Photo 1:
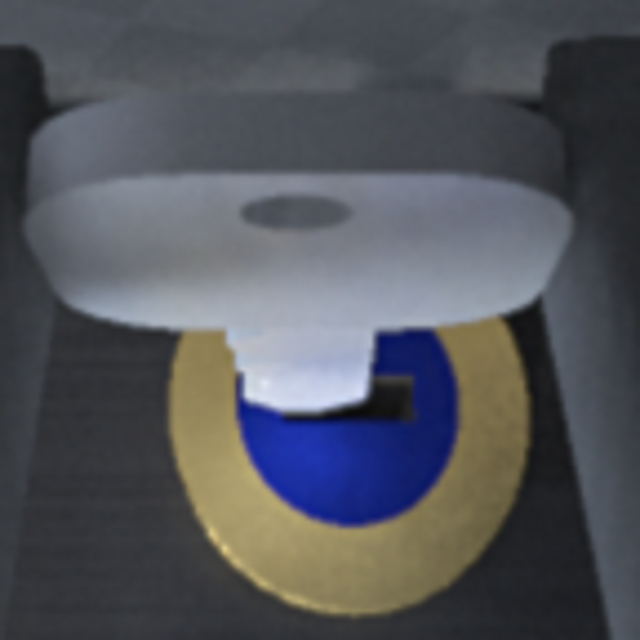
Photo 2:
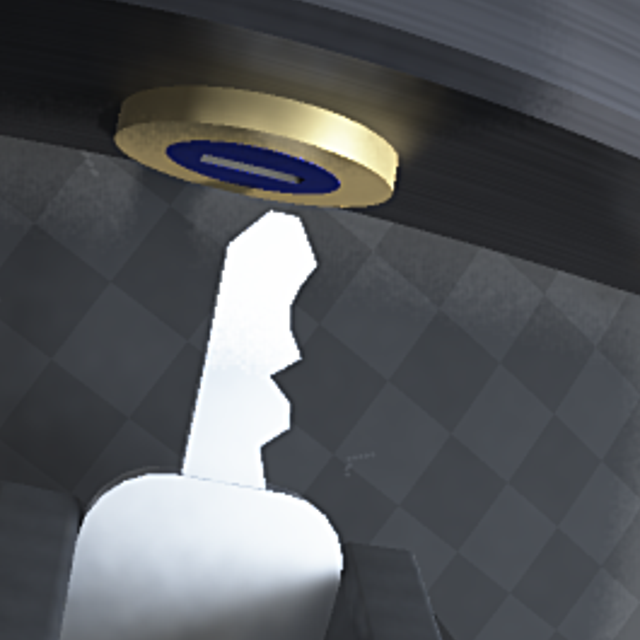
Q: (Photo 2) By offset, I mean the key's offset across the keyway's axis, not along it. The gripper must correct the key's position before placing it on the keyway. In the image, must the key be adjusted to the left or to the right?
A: To the left
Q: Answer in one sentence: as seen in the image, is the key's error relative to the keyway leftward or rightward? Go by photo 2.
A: Its error is rightward.
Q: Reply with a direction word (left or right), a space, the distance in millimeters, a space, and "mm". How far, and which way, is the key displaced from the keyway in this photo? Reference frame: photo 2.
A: right 2.7 mm
